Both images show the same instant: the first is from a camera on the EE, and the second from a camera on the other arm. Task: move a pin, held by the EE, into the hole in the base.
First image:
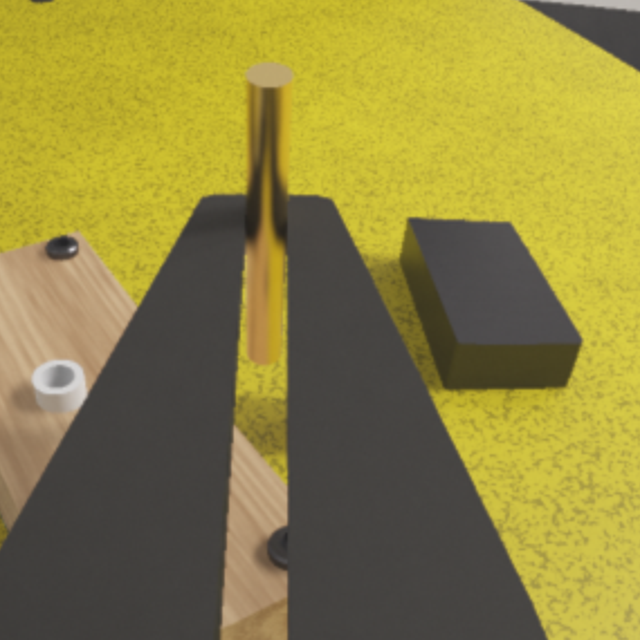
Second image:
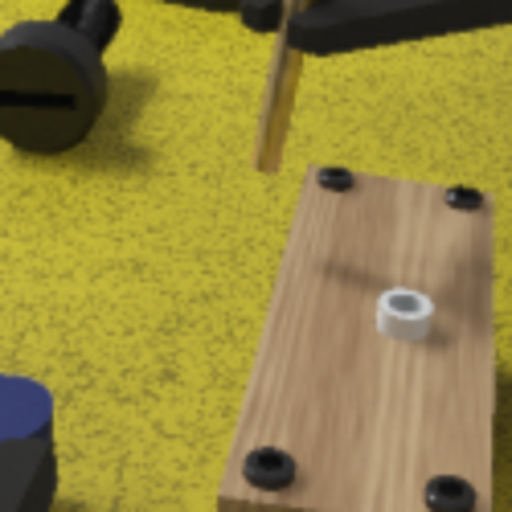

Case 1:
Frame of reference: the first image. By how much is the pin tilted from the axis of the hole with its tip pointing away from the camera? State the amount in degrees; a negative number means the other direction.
10.4
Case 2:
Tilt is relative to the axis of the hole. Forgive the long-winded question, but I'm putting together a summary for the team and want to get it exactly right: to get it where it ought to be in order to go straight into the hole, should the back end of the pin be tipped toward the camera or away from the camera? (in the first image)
Away
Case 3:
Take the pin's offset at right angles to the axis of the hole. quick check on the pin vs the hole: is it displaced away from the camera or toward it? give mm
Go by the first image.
toward the camera, 8.2 mm
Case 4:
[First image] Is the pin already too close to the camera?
Yes
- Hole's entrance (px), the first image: [57, 376]
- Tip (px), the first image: [264, 351]
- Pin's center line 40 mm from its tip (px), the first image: [268, 117]
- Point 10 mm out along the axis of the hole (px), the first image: [48, 326]
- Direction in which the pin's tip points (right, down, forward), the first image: [-0.02, 0.81, 0.58]
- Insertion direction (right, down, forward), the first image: [-0.01, 0.91, 0.42]
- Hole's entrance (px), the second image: [406, 303]
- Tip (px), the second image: [264, 167]
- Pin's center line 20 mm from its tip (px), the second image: [290, 43]
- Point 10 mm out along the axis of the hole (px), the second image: [416, 245]
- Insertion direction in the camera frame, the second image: [-0.14, 0.82, 0.55]
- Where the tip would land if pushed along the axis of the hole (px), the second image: [259, 216]
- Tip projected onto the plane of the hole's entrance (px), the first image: [263, 396]
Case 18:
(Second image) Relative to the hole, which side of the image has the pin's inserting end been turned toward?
Left
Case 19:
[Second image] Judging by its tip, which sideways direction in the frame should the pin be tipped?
Right
